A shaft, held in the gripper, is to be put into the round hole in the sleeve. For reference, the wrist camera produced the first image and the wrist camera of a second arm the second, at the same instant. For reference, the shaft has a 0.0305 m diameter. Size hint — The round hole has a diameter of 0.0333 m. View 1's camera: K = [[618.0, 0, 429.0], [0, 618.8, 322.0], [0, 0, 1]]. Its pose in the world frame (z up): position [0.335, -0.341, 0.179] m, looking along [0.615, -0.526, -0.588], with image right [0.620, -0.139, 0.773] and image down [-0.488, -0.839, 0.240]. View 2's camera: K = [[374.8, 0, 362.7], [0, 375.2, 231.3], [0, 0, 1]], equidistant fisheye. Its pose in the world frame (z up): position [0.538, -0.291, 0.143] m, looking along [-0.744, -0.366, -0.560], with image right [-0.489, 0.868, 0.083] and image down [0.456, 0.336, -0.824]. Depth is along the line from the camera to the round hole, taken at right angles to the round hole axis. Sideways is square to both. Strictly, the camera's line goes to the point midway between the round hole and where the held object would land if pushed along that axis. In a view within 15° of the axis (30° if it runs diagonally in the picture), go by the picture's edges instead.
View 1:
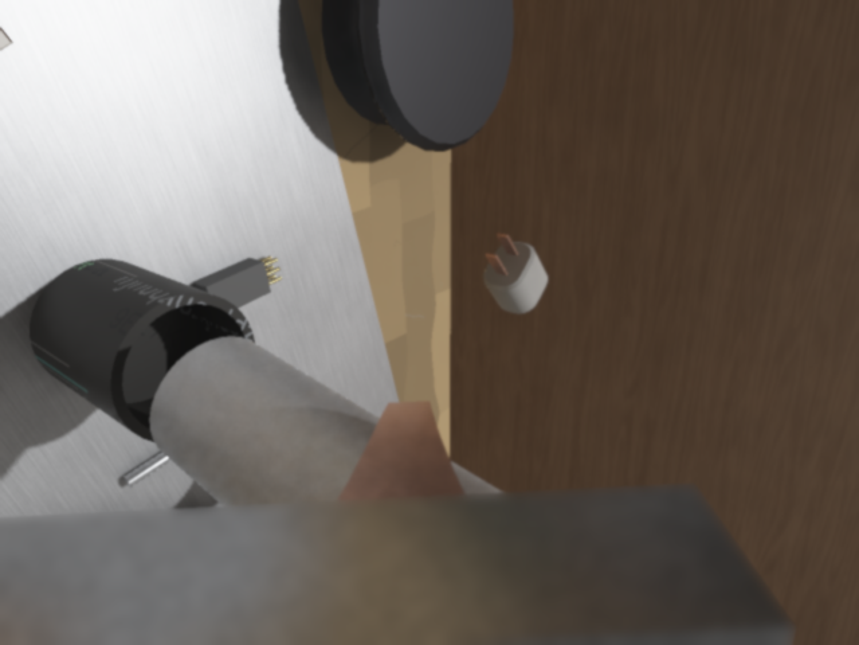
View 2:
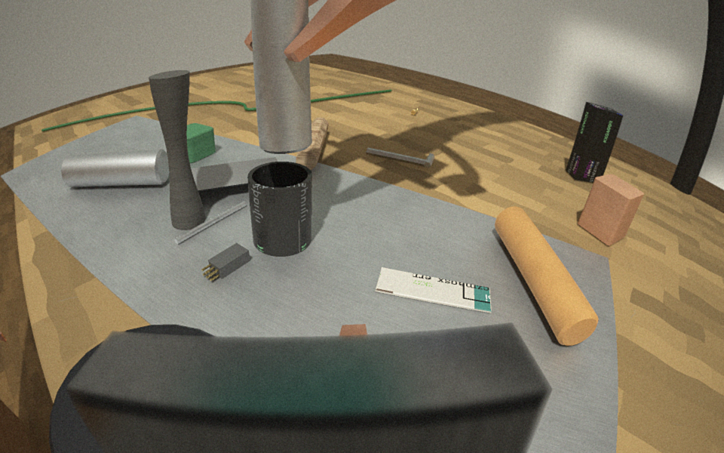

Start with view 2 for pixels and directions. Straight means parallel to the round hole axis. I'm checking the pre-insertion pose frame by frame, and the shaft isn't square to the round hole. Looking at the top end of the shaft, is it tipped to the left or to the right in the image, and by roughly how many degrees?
To the left, about 3°
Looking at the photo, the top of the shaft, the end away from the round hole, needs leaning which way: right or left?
right
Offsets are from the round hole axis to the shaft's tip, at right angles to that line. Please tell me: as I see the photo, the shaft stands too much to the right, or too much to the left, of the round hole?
Too much to the right
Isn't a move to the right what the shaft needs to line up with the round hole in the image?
No
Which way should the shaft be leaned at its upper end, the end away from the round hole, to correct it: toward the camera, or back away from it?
Toward the camera
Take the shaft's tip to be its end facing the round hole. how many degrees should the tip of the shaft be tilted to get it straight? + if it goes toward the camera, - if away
-6°
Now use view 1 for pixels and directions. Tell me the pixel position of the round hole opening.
(190, 369)
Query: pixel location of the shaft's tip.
(210, 396)
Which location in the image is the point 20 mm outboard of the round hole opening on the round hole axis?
(238, 394)
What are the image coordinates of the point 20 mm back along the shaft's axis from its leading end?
(265, 436)
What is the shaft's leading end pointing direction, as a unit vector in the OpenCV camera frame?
[-0.76, -0.35, 0.55]
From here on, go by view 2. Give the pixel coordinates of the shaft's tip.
(286, 147)
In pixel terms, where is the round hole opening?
(279, 174)
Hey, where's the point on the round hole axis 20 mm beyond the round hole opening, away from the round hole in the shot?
(279, 142)
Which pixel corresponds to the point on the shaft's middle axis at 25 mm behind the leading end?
(283, 104)
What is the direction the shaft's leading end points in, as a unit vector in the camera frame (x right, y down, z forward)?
[-0.01, 0.87, 0.49]
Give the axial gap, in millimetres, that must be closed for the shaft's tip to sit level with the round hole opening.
16 mm
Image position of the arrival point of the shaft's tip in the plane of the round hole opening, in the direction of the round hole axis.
(286, 172)
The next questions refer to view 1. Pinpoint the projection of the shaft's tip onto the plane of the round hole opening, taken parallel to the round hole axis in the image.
(172, 375)
